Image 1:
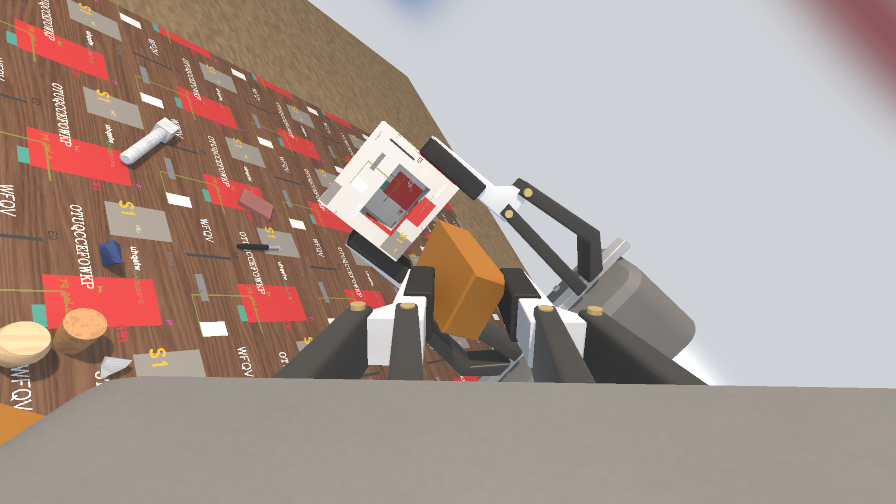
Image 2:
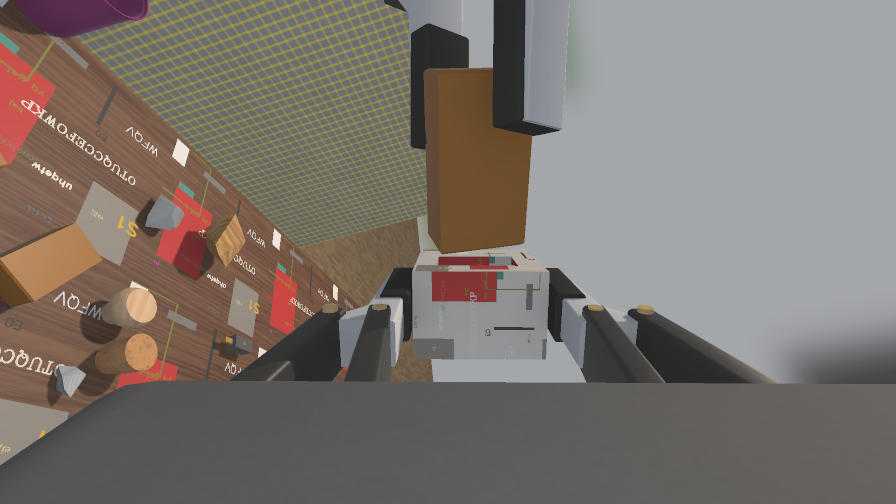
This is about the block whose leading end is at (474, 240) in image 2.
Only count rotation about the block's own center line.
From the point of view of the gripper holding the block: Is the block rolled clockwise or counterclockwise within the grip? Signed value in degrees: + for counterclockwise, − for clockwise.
-26
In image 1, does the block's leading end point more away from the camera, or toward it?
away
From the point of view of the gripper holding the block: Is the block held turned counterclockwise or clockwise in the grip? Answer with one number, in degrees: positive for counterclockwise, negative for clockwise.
-26
